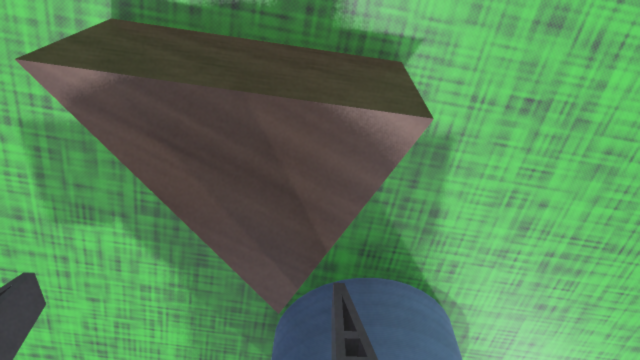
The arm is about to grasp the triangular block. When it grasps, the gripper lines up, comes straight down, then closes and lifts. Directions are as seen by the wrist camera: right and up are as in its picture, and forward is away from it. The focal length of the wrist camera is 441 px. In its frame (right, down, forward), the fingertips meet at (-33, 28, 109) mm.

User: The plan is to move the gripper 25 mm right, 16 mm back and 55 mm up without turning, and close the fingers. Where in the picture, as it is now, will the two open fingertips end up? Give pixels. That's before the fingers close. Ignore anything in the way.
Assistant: (112, 45) and (452, 58)

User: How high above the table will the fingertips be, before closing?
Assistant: 23 mm

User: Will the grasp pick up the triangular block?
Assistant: No
